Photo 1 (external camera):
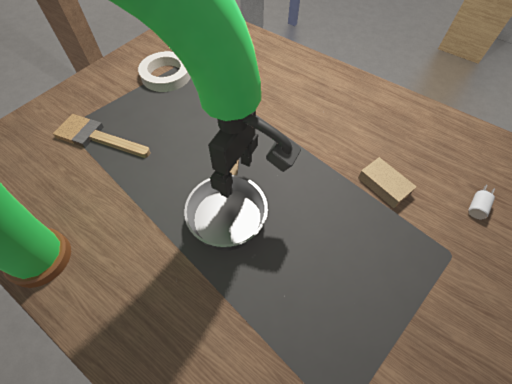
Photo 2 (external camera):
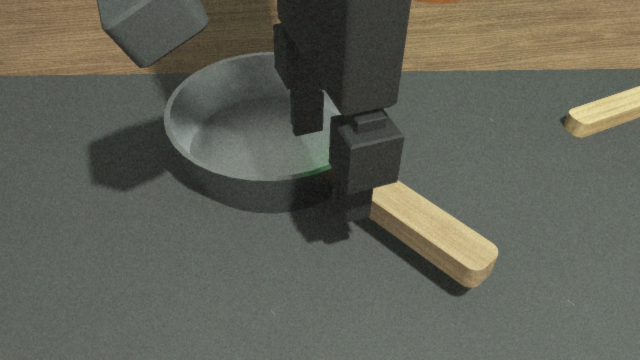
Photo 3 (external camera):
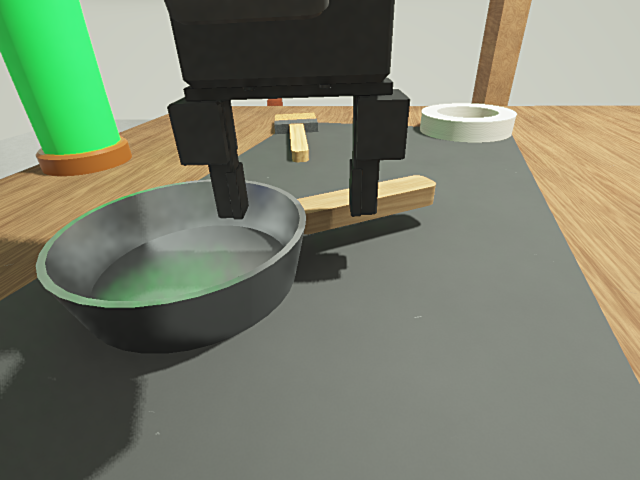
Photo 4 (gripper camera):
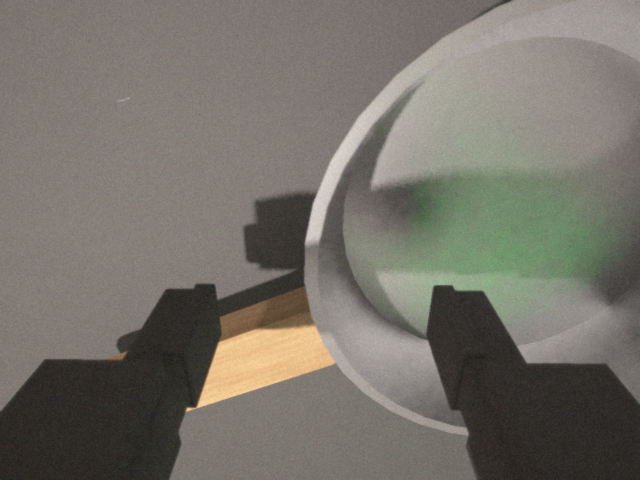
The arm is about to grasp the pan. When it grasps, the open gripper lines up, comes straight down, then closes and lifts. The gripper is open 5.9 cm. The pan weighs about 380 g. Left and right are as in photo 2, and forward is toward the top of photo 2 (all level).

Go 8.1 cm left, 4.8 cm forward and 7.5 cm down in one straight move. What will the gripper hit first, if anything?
The pan
